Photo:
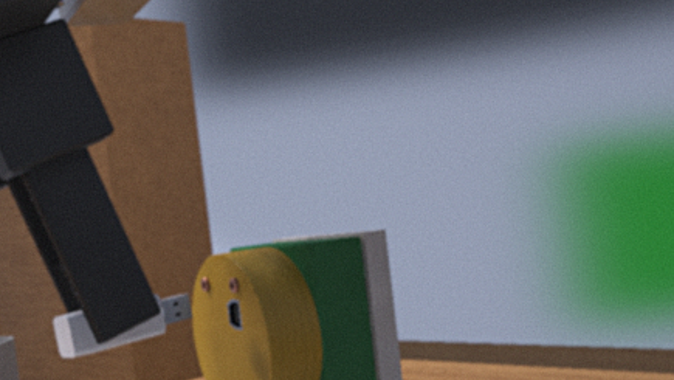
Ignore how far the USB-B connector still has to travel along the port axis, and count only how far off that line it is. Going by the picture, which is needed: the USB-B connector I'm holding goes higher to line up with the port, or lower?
lower
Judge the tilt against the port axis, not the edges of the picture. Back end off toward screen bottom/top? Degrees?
Toward screen bottom, 4°
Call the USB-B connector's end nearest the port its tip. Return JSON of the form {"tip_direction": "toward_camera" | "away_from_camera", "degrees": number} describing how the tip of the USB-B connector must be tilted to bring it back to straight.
{"tip_direction": "toward_camera", "degrees": 10}
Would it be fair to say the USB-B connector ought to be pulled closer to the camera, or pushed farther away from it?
pulled
